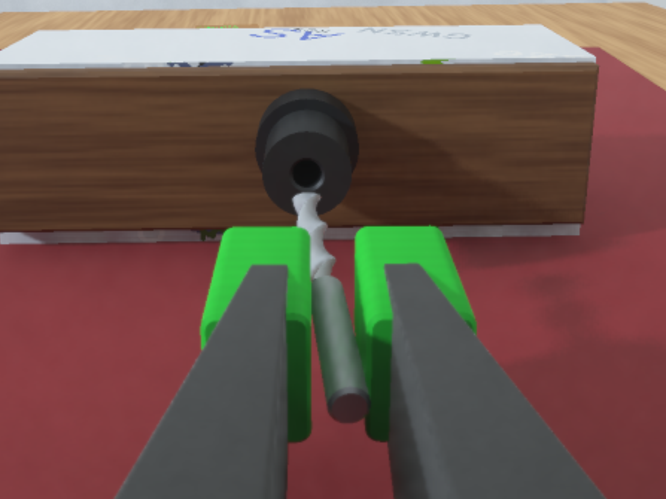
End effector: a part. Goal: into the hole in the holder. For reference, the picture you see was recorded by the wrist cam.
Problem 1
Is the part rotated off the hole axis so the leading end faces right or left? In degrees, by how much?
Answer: 5° left
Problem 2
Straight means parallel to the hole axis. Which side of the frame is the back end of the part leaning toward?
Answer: Right
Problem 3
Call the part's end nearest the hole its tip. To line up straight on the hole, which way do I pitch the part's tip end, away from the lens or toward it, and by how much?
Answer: Away from the lens, 3°
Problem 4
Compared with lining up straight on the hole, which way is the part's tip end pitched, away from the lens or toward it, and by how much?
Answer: Toward the lens, 3°
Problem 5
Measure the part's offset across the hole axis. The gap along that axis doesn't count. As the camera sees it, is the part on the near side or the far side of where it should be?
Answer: the far side
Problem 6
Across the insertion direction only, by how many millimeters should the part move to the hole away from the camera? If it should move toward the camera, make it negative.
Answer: -1 mm
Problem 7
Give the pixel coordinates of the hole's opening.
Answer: (307, 174)
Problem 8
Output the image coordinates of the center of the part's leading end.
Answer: (306, 198)
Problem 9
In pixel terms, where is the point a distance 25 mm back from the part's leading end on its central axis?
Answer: (321, 270)
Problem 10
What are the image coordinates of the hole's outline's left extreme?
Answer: (292, 174)
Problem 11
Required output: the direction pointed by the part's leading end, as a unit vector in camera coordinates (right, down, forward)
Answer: [-0.10, -0.38, 0.92]
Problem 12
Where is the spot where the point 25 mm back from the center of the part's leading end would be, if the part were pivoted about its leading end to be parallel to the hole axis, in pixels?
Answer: (306, 262)
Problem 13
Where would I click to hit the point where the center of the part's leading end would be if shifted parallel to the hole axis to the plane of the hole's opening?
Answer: (306, 181)
